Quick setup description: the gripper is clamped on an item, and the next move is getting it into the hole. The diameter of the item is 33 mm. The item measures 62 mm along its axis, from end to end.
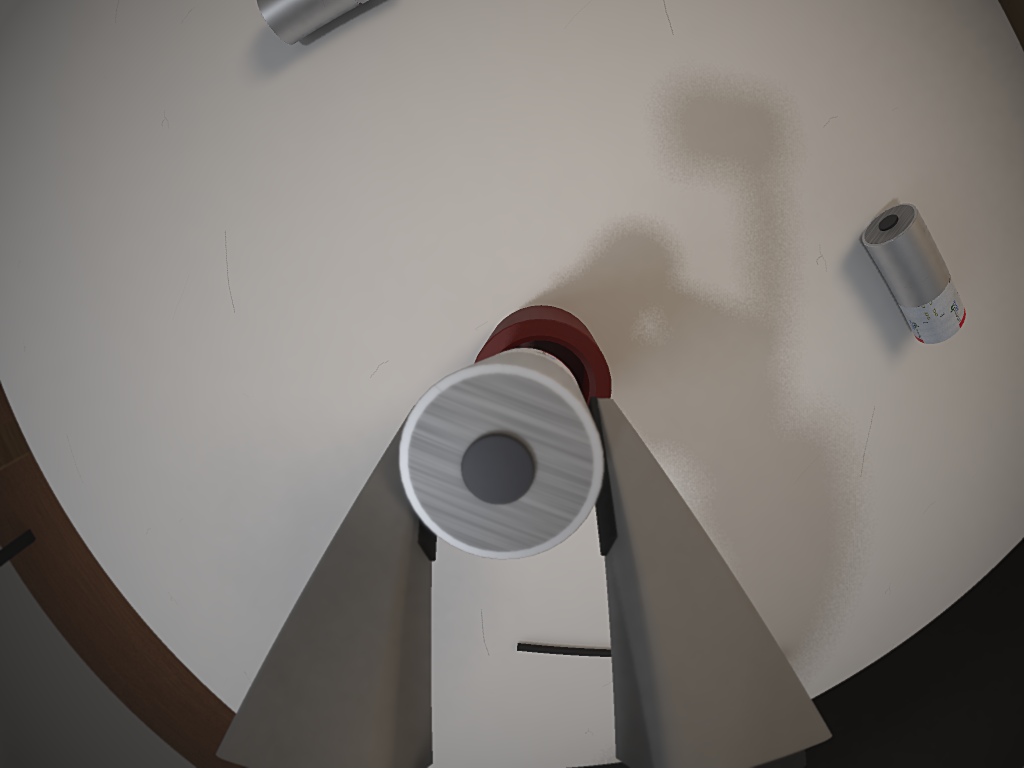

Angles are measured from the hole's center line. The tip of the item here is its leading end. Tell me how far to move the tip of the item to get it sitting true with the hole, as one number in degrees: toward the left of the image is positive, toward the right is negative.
2°
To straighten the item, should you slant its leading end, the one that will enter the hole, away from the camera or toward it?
toward
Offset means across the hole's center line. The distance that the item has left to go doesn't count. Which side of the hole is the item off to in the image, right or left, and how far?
Left, 4.7 mm
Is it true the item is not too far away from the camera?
Yes
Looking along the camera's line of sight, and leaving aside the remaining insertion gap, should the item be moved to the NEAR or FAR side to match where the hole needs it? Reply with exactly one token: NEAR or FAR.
FAR
